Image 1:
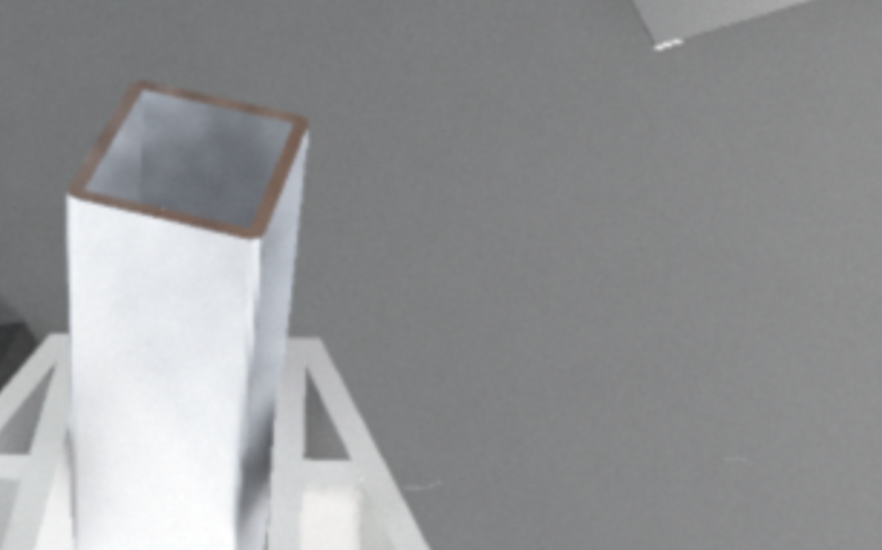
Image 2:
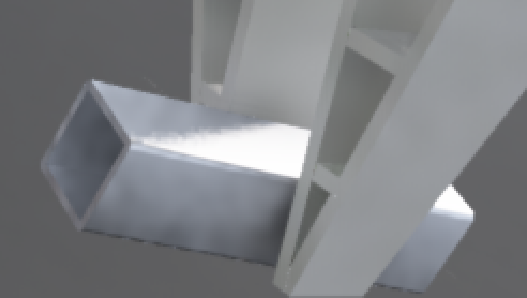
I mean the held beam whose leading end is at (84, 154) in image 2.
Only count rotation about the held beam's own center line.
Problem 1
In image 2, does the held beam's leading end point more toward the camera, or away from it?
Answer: toward

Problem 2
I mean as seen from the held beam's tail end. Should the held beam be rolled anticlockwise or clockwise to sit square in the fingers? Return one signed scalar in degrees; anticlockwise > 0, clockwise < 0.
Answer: -13

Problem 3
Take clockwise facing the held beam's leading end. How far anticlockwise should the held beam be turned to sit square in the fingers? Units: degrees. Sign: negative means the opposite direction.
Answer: 13
